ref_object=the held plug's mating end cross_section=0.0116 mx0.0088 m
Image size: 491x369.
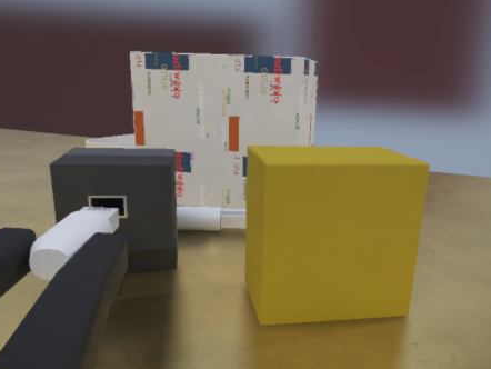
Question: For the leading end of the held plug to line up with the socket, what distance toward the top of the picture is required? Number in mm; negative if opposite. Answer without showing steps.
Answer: 0.0
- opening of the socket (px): (107, 206)
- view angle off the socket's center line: 18°
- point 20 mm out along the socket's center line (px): (98, 222)
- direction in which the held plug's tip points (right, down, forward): [-0.05, -0.32, 0.95]
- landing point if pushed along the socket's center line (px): (107, 206)
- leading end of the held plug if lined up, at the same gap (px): (102, 216)
